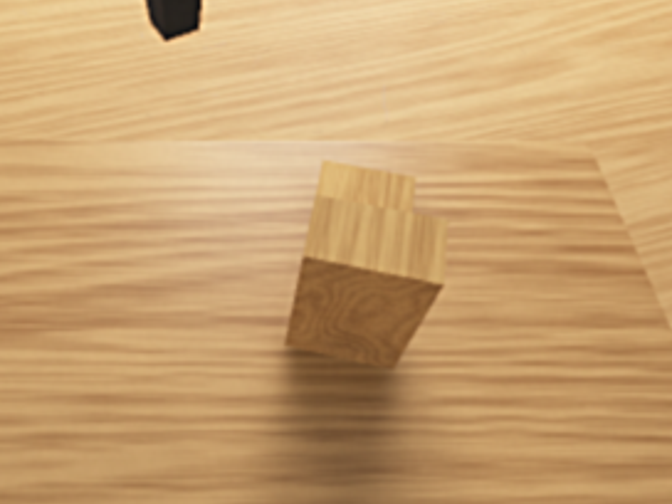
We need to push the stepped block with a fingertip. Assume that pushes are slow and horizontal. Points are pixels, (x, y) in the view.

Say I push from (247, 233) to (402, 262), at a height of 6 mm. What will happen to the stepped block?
It slides, and turns clockwise by about 60° (seen from above).
